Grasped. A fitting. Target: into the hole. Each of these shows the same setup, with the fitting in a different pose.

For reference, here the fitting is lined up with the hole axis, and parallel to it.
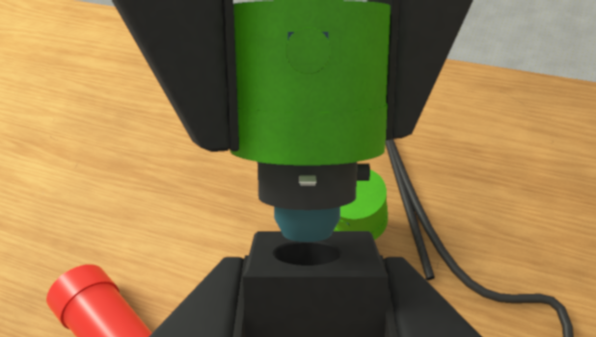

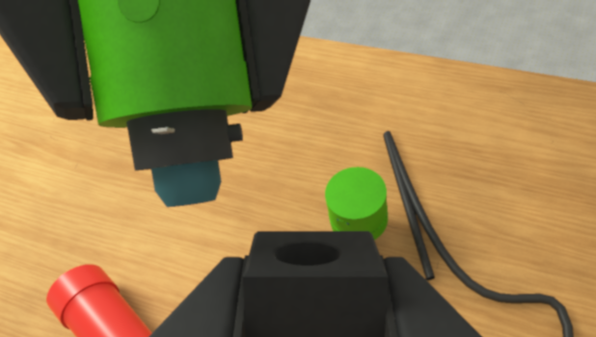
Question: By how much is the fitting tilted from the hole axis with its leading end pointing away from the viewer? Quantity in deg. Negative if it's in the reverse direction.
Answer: -11.8

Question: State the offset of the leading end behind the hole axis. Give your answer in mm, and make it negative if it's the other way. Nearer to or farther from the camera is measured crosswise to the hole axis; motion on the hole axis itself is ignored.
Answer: 4.0
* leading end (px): (191, 203)

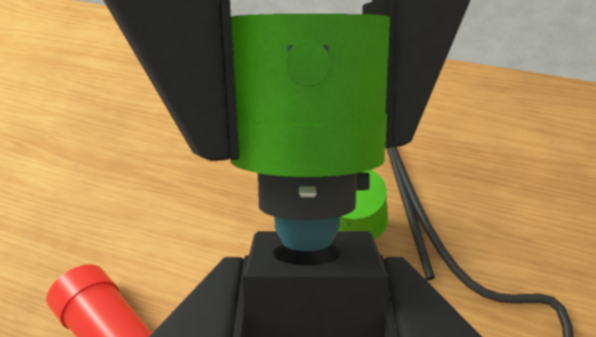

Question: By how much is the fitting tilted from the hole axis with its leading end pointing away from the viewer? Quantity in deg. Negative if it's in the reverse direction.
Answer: 0.4

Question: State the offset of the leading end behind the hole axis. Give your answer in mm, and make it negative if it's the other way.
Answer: 0.0
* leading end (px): (307, 242)

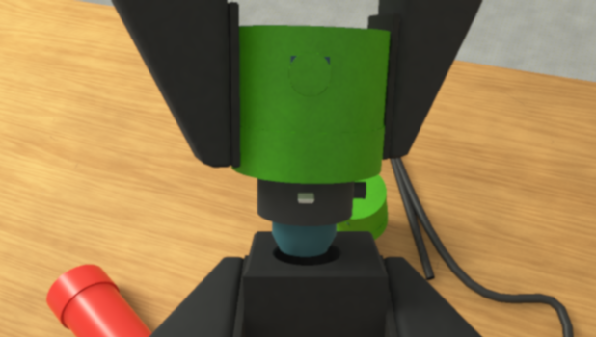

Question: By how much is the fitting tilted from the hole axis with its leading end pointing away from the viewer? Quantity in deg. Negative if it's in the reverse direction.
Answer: -0.8

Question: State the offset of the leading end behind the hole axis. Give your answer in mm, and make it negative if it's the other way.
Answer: 1.8
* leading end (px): (303, 248)

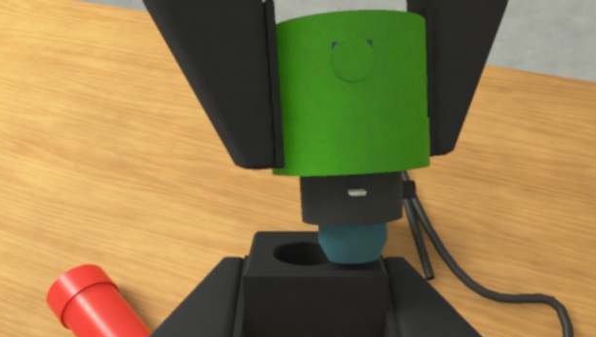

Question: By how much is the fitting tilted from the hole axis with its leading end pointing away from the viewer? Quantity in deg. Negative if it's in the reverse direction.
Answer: -9.2

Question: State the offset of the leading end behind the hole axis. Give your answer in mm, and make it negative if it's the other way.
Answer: -5.4
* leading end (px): (353, 257)

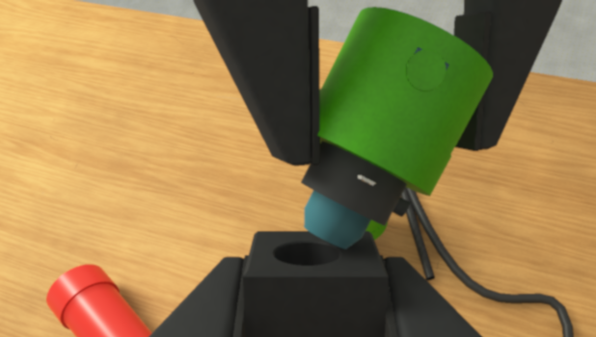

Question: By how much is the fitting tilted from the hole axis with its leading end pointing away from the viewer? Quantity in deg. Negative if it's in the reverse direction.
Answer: -12.6

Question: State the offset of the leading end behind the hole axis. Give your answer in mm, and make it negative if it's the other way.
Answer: 1.6
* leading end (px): (325, 237)

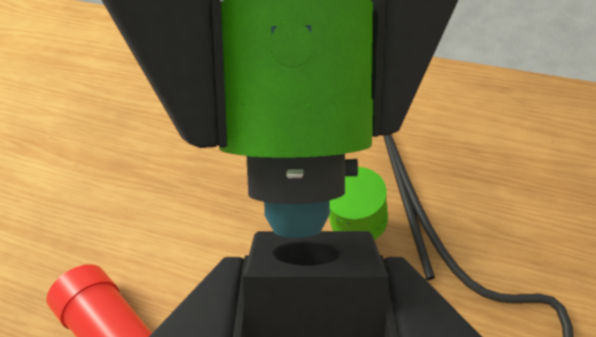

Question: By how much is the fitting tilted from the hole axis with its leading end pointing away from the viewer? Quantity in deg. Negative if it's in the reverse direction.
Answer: -2.4

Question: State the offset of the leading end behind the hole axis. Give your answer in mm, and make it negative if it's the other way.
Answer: 0.9
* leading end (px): (297, 230)

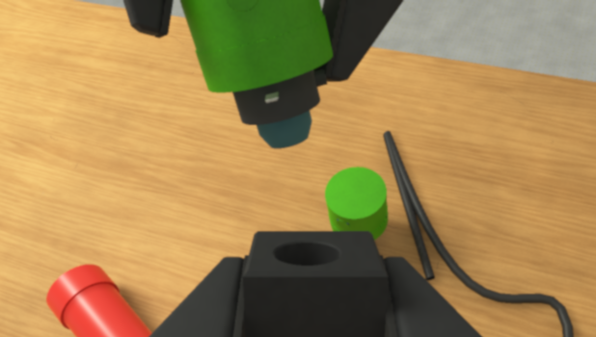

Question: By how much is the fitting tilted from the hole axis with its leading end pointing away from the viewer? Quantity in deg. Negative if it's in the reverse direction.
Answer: 9.1

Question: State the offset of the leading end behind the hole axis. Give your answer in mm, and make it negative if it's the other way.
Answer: 30.6
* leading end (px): (289, 140)
